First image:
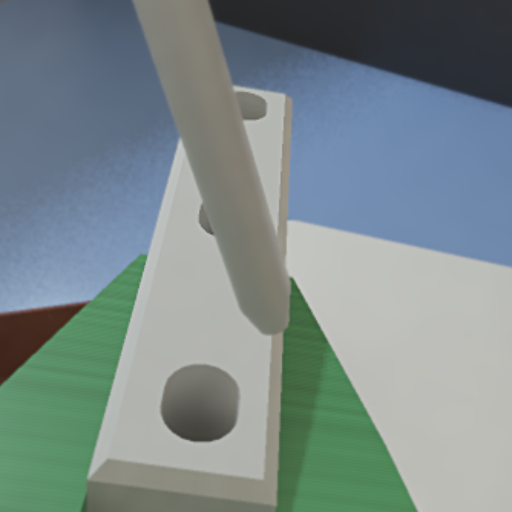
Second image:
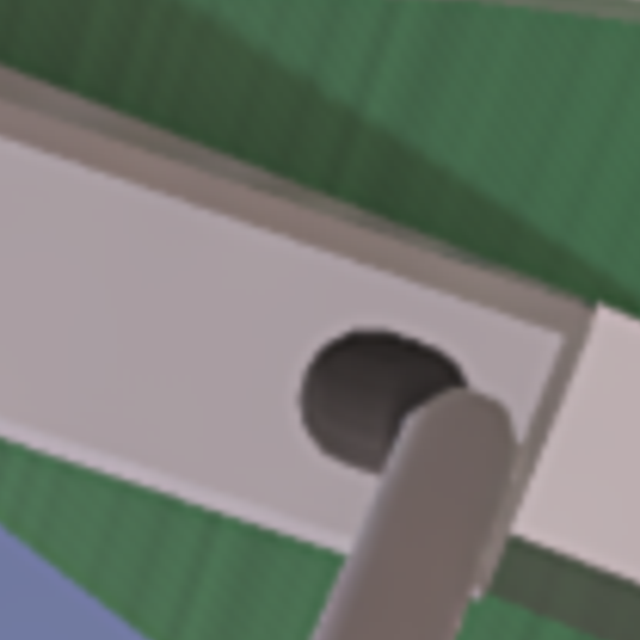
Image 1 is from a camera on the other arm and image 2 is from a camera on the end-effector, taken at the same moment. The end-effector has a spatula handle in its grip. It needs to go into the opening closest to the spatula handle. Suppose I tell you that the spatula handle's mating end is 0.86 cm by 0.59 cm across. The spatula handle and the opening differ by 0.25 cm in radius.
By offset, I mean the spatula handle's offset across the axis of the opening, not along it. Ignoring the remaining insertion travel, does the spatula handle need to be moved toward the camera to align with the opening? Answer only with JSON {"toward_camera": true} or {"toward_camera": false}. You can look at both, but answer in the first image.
{"toward_camera": false}
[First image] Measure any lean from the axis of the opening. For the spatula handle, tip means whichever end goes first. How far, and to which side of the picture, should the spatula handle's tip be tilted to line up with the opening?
25° to the left
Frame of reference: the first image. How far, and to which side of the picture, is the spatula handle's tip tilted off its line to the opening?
25° to the right
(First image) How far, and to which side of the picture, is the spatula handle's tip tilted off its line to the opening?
25° to the right
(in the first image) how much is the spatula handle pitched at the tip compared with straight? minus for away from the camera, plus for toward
+7°
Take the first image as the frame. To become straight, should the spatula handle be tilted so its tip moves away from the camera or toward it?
It should be tilted so its tip moves away from the camera.
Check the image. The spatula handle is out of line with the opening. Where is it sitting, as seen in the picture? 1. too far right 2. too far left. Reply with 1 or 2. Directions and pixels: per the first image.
1
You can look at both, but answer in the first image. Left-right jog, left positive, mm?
7 mm
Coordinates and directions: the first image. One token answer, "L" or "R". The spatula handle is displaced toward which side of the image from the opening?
R
